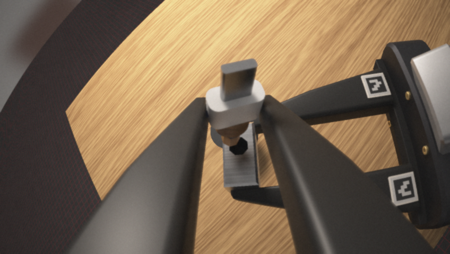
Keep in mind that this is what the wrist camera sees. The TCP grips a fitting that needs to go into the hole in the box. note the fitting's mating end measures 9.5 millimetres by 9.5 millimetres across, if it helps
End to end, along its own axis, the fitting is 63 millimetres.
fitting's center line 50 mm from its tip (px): (236, 88)
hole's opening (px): (238, 146)
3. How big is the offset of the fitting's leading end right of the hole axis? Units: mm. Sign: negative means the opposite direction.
-2.9
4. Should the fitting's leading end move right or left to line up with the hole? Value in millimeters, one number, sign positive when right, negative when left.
+2.9
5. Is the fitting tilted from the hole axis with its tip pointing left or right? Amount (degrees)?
left, 12°
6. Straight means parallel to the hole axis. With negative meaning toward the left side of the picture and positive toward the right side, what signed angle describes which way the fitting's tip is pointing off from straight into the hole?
-12°
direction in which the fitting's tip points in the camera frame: [-0.03, 0.44, 0.90]
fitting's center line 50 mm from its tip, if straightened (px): (210, 92)
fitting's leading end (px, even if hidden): (230, 138)
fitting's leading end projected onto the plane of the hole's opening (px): (231, 142)
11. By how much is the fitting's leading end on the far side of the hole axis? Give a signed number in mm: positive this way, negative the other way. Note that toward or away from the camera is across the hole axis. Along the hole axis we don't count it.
+3.5
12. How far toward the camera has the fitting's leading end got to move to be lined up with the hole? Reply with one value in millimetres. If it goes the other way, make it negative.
+3.5
